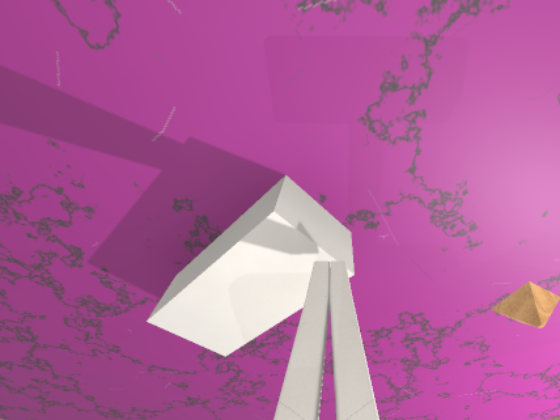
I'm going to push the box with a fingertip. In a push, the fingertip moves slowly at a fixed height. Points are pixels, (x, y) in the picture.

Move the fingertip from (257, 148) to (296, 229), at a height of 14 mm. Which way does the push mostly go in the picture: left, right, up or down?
down

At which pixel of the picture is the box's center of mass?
(252, 275)

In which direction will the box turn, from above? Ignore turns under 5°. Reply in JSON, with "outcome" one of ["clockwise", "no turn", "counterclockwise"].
{"outcome": "clockwise"}
